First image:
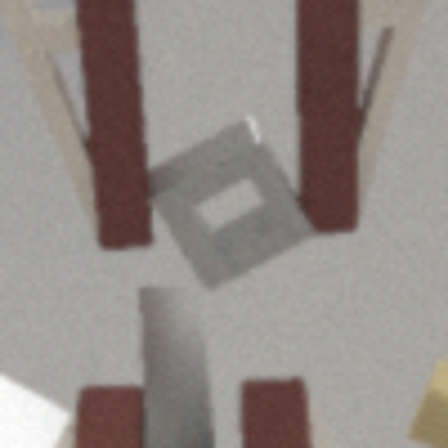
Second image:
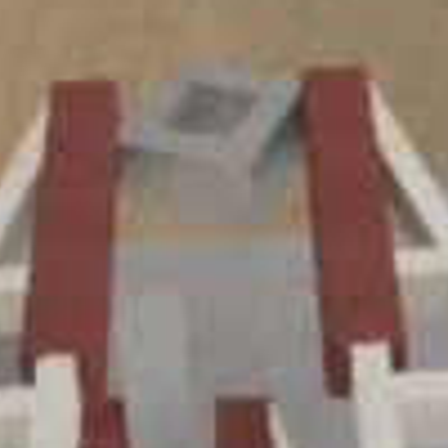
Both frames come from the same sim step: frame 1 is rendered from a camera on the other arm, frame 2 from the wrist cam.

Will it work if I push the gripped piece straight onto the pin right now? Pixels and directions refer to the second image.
No. Tilt the gripped piece's rear end 4 degrees right and 3 degrees toward the camera, pivoting on its leading end. Turn it 25 degrees counterclockwise, as seen from its rear end. Shift the gripped piece 8.3 mm left. Then slide it straight on.
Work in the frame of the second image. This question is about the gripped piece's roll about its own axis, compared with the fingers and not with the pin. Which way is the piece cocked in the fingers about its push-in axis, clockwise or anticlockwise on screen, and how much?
clockwise, 25°
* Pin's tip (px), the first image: (170, 310)
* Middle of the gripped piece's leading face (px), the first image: (234, 219)
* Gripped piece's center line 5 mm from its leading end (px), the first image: (228, 200)
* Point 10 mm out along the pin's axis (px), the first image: (167, 262)
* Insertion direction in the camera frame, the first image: [0.06, 0.58, -0.82]
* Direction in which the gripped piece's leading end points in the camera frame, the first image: [0.13, 0.53, -0.84]
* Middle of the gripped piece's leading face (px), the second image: (219, 172)
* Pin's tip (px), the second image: (149, 315)
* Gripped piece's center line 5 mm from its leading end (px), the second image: (213, 131)
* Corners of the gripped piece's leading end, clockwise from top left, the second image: (184, 118), (314, 141), (257, 231), (121, 203)
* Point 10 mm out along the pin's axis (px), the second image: (142, 246)
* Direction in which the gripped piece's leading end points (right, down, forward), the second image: [0.14, 0.85, 0.51]
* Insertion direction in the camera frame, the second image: [0.06, 0.83, 0.56]
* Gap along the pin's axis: 19.2 mm
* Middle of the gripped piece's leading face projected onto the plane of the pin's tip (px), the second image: (227, 310)
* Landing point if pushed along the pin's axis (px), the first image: (247, 308)
